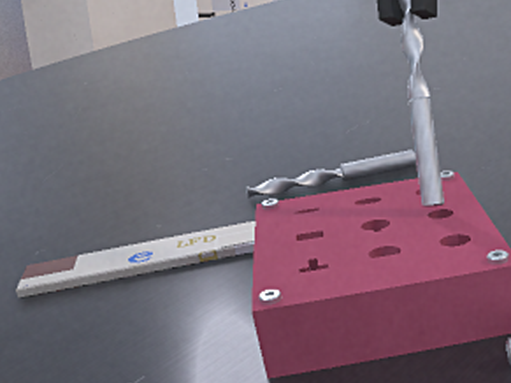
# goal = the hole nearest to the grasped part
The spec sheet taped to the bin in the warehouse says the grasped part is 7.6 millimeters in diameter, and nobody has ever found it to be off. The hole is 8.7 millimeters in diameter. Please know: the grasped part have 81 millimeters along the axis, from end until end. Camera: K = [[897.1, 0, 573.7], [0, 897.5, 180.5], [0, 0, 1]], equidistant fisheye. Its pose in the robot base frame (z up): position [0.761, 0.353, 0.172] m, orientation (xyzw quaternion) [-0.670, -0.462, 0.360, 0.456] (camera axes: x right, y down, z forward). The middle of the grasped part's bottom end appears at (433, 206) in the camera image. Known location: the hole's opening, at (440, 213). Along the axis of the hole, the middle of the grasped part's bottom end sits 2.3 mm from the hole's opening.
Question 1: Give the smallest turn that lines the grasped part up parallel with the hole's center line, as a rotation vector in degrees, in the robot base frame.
[1, 19, 0]
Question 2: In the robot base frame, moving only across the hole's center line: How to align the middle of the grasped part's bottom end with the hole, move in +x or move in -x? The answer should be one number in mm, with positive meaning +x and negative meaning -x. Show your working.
Move right ≈ 2.0 mm, along [0.13, 0.99, 0.00]
Move away from the camera ≈ -1.9 mm, along [-0.99, 0.13, 0.00]
x: 2.0 × 0.13 + -1.9 × -0.99 = 2.1 mm
Answer: 2.1
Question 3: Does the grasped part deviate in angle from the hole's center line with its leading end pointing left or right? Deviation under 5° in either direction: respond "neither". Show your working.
Leading end at (433, 206)
50 mm back along its center line: (414, 58)
If it were straight, that would be at (417, 59)
The difference has a component of 3.4 px left
At about 3.04 px/mm, that's 3.4 / 3.04 = 1.1 mm
Its top leans asin(1.1 / 50) = 1° that way, so its leading end points right
Answer: neither
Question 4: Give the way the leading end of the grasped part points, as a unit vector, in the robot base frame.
[0.32, -0.02, -0.95]
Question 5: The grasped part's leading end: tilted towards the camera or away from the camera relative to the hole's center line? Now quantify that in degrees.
towards, 19°
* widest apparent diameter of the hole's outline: 26 px
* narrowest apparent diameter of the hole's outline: 9 px
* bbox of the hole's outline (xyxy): [427, 209, 453, 218]
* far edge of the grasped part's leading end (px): (433, 206)
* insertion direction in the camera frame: [0.06, 0.94, 0.32]
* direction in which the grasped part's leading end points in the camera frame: [0.14, 0.99, 0.01]
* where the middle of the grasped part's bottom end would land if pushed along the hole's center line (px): (434, 212)
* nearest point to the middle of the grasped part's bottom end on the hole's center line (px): (439, 207)
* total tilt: 19°
